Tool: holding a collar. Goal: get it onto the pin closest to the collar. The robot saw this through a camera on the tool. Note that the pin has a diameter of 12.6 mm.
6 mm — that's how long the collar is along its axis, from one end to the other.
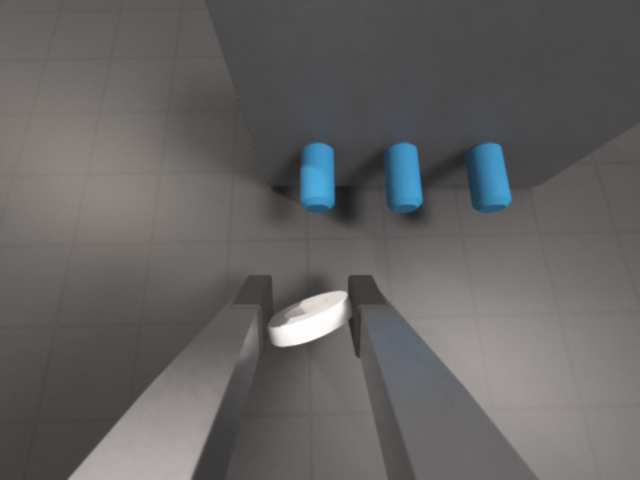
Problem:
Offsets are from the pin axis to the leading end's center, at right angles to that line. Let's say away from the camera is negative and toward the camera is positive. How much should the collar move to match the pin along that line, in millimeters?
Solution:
+2.5 mm
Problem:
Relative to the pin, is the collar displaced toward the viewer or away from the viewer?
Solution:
Away from the viewer
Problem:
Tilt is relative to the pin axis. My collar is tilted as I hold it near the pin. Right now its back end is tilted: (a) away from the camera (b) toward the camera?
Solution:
a
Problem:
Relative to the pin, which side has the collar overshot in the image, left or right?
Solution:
Left
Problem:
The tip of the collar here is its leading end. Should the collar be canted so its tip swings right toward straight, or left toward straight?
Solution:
Right
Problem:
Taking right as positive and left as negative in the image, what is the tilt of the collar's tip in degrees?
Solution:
-20°
